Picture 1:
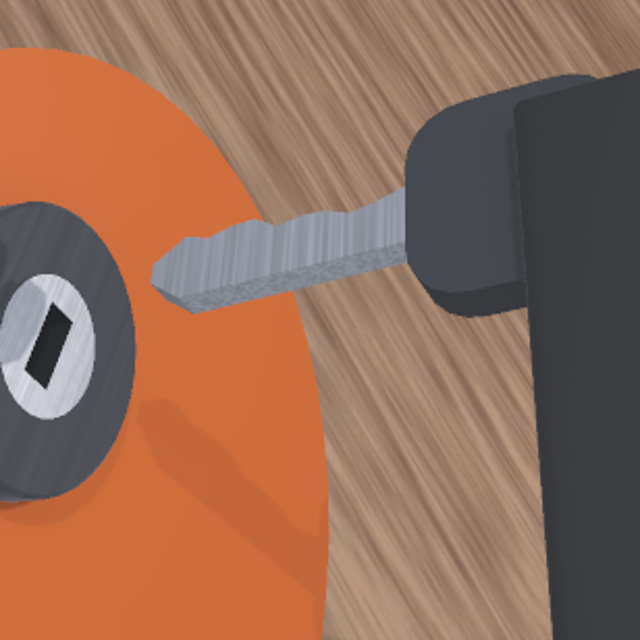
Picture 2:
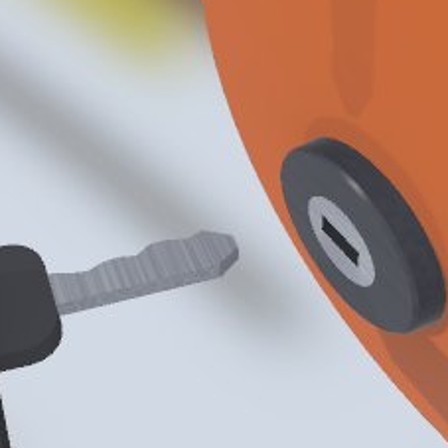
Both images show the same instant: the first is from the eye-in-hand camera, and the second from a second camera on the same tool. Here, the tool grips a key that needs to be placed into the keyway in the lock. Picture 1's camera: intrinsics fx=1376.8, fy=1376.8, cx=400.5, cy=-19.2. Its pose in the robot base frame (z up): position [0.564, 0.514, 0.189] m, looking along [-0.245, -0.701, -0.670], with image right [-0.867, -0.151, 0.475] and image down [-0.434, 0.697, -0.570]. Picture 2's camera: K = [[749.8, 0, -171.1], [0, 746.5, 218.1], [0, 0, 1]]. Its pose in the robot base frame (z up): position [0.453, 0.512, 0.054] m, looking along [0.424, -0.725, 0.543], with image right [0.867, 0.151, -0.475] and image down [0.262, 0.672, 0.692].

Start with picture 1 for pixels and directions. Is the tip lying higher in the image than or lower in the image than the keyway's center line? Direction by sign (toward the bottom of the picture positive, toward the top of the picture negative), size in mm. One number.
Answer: -4
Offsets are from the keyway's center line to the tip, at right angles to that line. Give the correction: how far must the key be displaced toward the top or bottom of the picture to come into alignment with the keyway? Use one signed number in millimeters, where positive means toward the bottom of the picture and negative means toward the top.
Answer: +4 mm
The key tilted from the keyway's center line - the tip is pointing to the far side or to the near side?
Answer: near side
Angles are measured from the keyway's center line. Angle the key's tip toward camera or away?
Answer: away
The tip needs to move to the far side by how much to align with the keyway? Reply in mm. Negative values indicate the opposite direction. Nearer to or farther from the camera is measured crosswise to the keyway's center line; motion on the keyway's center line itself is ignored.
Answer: -3
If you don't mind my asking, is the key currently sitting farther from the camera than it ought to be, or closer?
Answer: farther
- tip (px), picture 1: (159, 282)
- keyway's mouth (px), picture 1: (48, 345)
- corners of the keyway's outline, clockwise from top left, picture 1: (51, 301), (72, 322), (46, 390), (23, 370)
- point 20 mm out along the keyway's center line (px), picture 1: (242, 321)
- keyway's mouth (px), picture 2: (340, 240)
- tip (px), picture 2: (235, 247)
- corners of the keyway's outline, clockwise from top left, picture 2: (322, 214), (359, 252), (358, 268), (322, 229)
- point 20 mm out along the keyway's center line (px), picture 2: (180, 305)
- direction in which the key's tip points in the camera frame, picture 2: [0.92, -0.28, -0.27]
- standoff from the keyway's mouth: 10 mm
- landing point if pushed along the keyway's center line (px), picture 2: (314, 214)
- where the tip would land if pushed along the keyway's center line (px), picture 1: (67, 295)
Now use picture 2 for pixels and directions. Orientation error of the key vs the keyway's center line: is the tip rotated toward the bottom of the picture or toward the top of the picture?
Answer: down
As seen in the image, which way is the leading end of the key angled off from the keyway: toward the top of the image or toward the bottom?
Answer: bottom
